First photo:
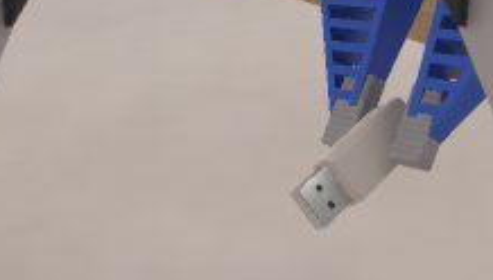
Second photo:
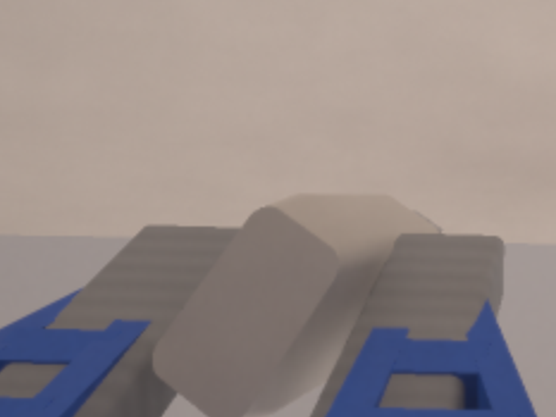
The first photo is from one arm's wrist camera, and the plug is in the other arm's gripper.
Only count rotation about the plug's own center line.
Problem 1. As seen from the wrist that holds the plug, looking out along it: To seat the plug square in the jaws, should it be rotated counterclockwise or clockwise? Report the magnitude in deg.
Counterclockwise, 28°
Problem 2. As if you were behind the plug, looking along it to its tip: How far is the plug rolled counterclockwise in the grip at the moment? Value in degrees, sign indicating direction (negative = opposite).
-28
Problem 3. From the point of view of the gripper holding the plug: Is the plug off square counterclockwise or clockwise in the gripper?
Clockwise
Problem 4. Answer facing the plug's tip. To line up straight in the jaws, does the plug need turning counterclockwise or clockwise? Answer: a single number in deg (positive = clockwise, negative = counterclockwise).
28
